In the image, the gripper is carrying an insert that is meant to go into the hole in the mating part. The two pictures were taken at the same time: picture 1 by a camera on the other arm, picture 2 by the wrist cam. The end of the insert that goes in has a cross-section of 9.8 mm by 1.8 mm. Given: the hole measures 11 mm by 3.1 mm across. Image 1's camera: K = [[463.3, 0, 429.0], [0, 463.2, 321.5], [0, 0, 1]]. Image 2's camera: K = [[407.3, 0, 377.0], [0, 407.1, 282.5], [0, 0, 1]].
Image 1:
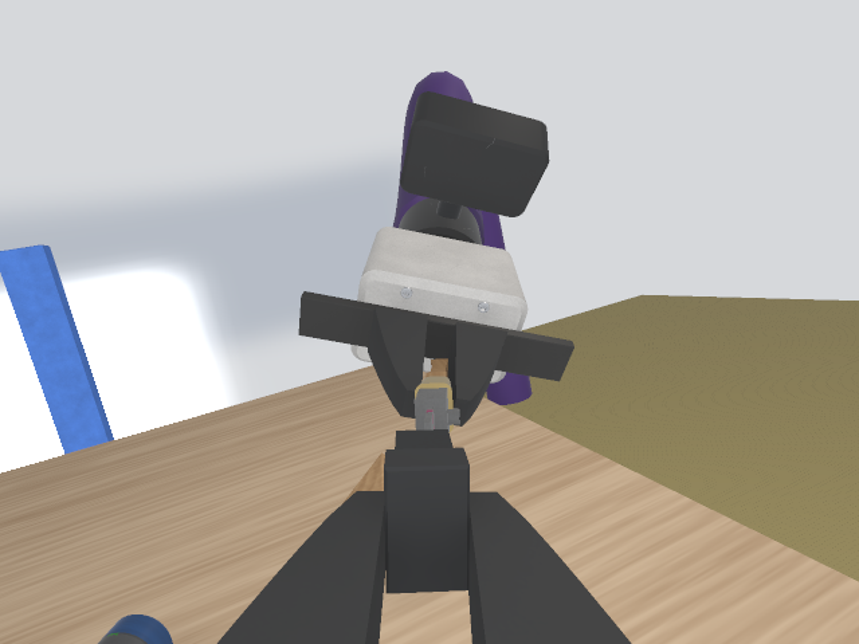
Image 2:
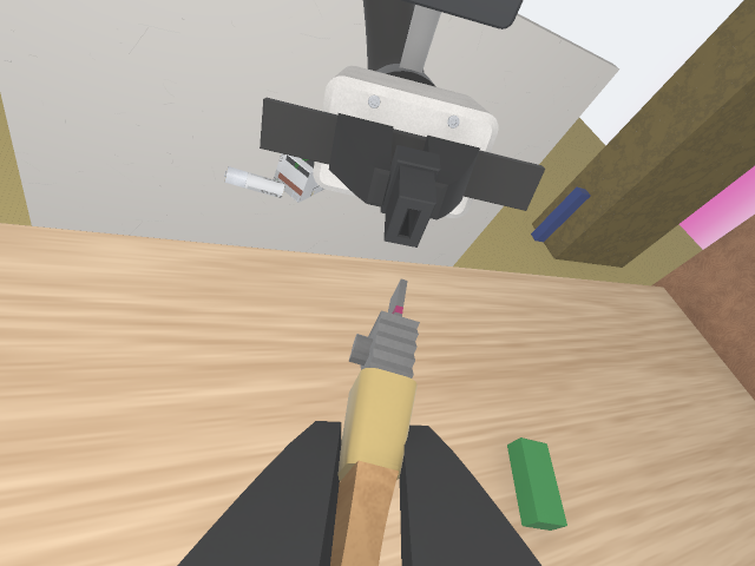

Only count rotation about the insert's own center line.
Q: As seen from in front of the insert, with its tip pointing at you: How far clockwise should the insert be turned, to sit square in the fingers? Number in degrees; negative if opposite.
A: 13.9
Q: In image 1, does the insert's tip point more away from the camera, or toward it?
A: Toward
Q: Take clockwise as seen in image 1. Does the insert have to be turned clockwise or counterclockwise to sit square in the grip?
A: Clockwise
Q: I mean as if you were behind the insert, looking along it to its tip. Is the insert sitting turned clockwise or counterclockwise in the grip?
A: Clockwise
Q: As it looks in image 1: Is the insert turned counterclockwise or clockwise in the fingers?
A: Counterclockwise
